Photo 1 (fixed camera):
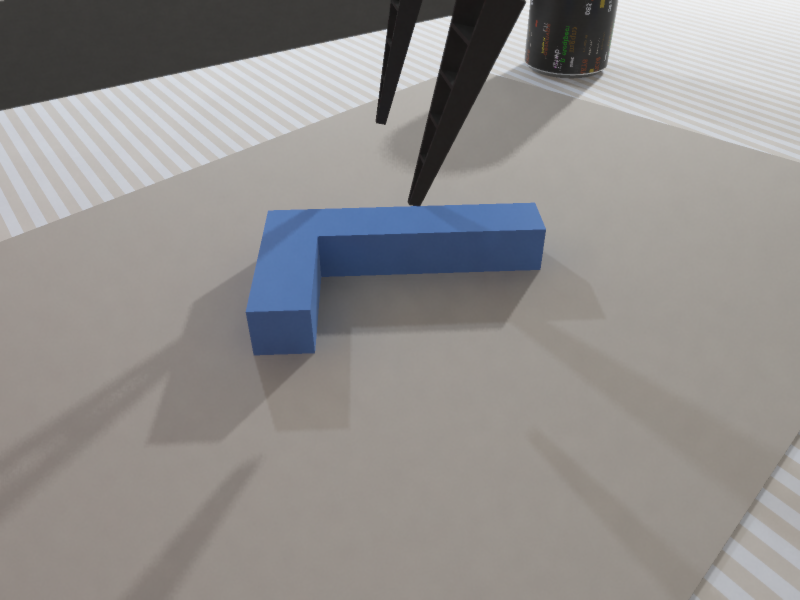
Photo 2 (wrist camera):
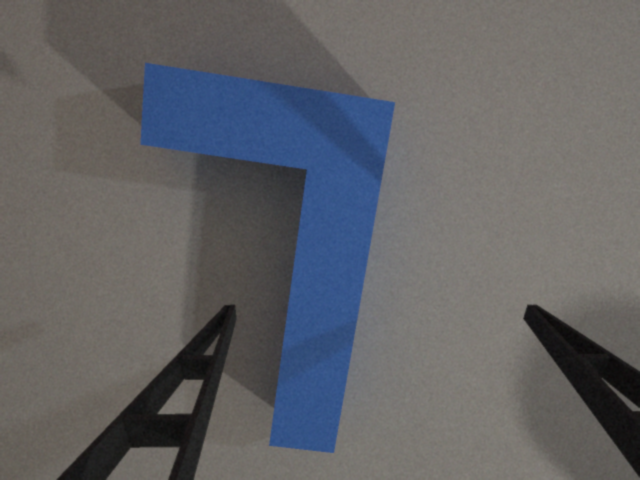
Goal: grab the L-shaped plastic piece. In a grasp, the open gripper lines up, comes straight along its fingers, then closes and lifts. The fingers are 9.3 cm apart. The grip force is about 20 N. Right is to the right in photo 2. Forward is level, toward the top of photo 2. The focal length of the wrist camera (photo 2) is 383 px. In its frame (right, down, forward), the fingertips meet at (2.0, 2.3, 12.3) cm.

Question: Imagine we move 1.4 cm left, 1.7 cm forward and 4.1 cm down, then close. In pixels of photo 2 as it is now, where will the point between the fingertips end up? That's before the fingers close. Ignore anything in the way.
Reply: (331, 235)

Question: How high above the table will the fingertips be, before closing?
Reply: 1.0 cm

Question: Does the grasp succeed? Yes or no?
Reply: Yes
